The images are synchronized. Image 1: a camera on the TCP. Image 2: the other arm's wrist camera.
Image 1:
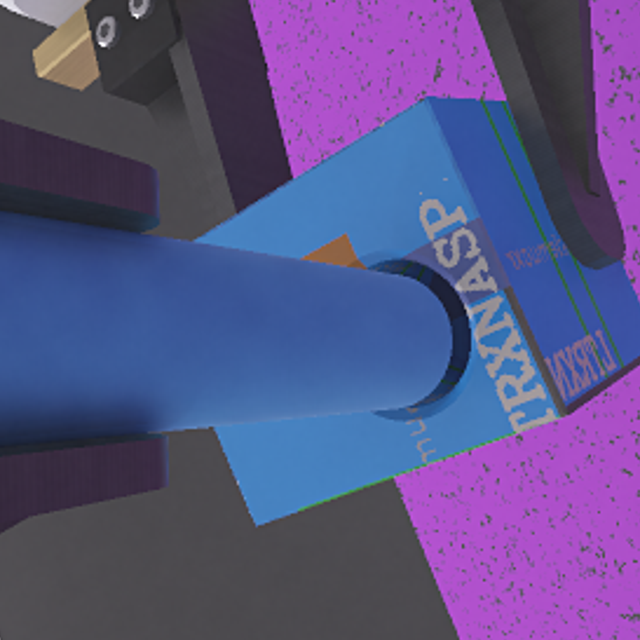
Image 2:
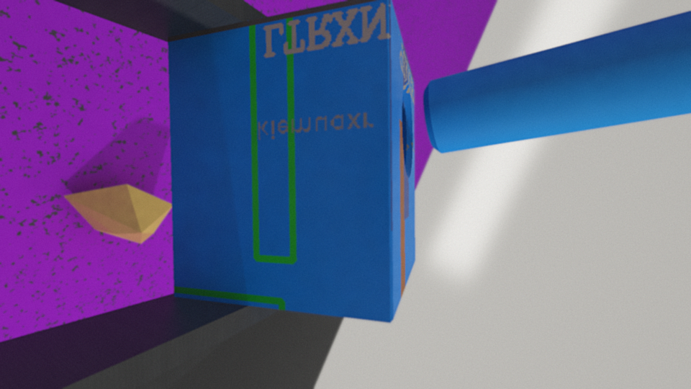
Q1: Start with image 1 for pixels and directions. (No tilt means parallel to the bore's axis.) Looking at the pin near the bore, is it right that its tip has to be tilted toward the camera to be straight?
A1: Yes
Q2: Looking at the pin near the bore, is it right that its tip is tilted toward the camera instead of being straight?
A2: No
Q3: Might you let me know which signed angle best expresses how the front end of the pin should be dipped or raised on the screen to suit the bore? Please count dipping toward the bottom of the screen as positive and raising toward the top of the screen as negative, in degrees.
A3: -9°
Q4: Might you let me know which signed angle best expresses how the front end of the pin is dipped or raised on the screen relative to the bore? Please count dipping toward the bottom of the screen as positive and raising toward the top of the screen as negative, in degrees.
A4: +9°
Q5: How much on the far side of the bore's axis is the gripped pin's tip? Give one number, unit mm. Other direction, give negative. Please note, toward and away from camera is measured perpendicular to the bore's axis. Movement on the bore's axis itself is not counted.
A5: -1.9
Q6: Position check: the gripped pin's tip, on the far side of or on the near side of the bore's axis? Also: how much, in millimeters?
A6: near side, 1.9 mm
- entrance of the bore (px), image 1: (395,336)
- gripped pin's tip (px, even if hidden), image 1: (394,342)
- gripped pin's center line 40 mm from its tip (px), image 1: (130,333)
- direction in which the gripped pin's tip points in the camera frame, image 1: [0.54, 0.00, 0.84]
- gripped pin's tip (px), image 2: (430,119)
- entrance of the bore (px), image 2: (408,129)
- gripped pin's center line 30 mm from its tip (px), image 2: (644,73)
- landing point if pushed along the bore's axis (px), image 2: (408,120)
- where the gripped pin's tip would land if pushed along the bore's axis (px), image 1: (412,335)
